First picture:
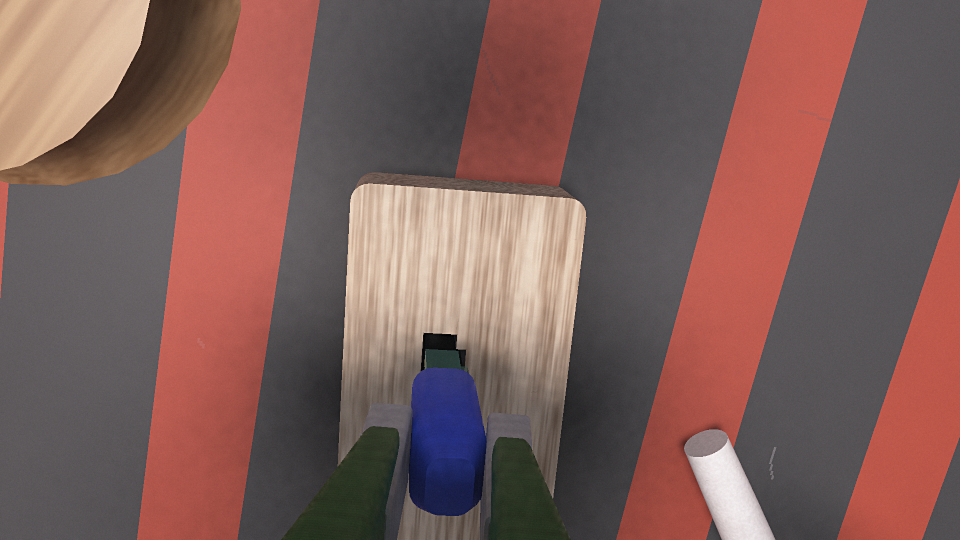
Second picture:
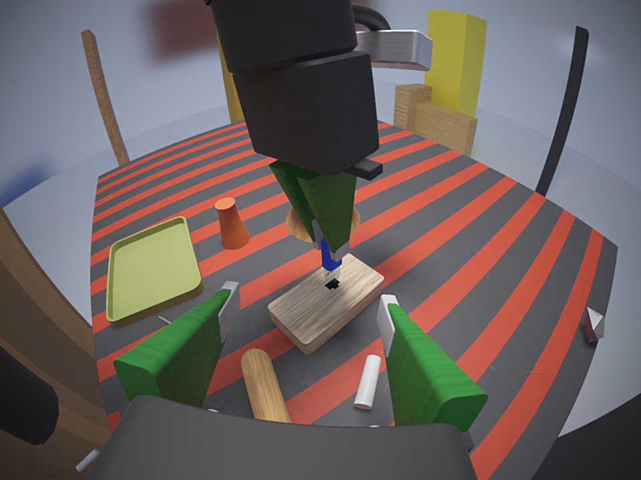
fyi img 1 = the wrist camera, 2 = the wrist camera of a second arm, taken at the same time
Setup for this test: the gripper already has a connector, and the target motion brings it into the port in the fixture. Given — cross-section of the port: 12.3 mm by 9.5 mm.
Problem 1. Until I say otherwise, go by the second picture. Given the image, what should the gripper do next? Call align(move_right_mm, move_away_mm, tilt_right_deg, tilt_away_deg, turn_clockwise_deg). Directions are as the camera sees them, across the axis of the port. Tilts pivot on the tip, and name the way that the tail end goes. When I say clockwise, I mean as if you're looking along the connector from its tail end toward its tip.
align(0.0, 0.0, 0, 0, 0)
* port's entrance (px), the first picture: x=438, y=360
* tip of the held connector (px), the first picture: x=439, y=376
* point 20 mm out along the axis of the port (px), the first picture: x=441, y=397
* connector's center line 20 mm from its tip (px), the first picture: x=443, y=416
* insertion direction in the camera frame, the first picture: [-0.08, -0.24, 0.97]
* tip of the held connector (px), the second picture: x=332, y=276
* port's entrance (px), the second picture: x=332, y=283
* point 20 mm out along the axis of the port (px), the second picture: x=332, y=268
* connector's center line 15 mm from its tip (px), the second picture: x=332, y=264
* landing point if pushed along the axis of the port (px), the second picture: x=332, y=283
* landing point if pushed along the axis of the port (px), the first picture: x=438, y=360
